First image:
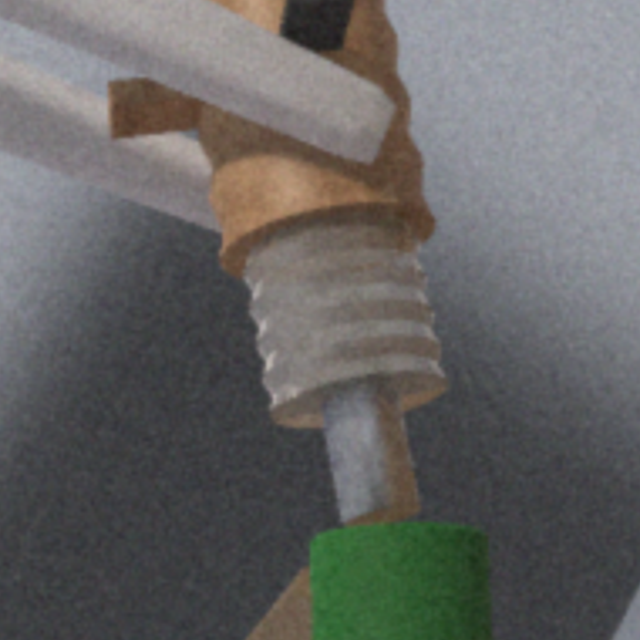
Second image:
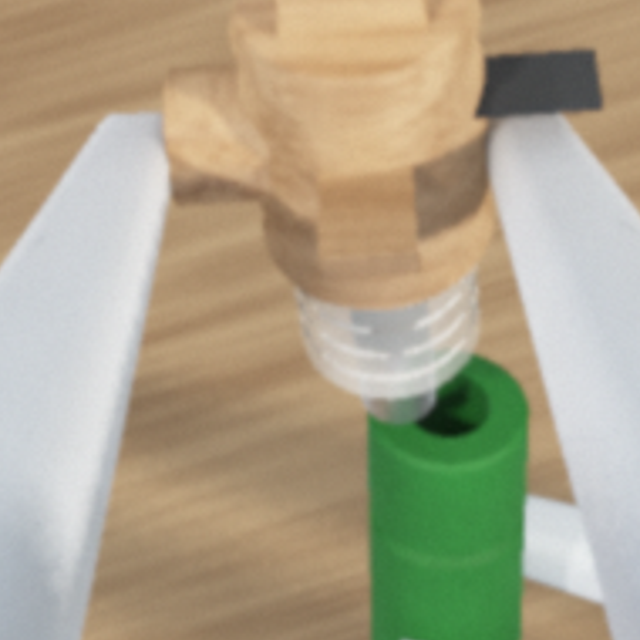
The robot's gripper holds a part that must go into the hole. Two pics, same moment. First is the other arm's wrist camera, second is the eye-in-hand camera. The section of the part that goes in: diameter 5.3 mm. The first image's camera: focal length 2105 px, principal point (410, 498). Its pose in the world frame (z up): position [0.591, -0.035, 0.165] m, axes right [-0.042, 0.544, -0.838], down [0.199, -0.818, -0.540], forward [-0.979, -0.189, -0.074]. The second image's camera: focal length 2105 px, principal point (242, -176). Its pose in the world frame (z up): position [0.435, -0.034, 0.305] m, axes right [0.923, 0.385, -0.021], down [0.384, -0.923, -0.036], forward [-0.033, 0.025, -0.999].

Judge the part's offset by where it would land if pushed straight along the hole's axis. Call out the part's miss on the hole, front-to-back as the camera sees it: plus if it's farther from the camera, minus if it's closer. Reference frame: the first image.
+3 mm
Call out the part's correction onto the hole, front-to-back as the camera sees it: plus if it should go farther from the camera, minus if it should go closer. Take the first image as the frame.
-3 mm
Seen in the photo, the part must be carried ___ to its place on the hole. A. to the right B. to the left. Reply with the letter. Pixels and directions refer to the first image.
A
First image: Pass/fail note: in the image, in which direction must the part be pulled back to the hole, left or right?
Right
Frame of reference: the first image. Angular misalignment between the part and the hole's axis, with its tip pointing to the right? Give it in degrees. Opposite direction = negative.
9
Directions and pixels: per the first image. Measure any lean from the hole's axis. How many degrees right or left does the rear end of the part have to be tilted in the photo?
9° right.
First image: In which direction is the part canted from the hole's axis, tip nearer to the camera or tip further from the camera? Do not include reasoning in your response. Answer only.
nearer
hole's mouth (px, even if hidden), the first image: (398, 535)
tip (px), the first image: (381, 517)
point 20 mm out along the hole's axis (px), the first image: (387, 235)
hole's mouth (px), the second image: (447, 405)
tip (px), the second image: (399, 393)
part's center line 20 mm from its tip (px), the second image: (376, 208)
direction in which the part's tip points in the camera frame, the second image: [0.12, 0.76, 0.63]
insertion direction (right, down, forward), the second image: [0.04, 0.85, 0.52]
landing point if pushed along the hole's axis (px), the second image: (399, 410)
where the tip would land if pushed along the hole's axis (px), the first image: (382, 543)
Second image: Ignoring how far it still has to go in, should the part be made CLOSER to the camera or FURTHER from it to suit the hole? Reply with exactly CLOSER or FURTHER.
FURTHER
